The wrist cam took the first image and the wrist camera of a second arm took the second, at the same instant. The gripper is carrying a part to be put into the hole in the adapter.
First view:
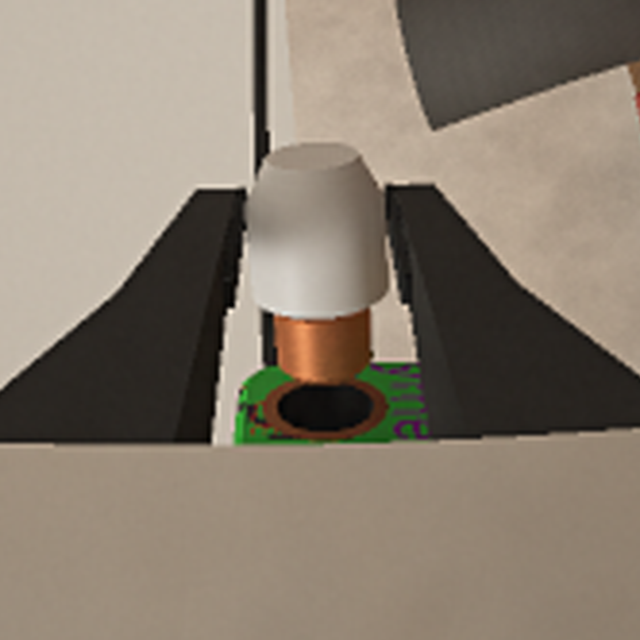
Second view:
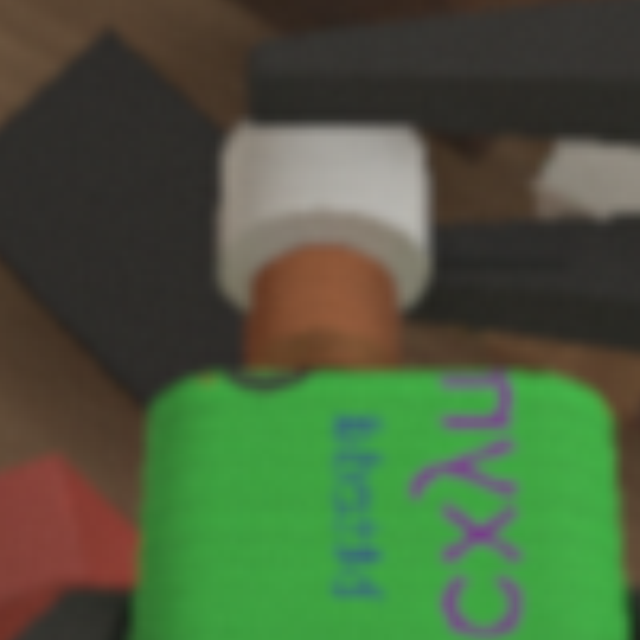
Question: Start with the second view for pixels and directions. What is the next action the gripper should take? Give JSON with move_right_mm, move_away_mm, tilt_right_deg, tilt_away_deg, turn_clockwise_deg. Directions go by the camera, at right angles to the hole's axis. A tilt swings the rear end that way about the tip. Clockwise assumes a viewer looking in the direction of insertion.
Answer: {"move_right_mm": 0.0, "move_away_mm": -0.3, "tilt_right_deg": 1, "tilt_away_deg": 2, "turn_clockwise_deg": 0}
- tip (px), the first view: (326, 370)
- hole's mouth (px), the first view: (325, 406)
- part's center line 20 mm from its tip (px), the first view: (318, 251)
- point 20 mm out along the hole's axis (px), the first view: (322, 292)
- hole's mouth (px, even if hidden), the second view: (322, 450)
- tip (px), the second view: (323, 392)
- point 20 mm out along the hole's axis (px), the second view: (325, 280)
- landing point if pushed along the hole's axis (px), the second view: (322, 452)
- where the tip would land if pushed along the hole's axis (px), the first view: (327, 406)
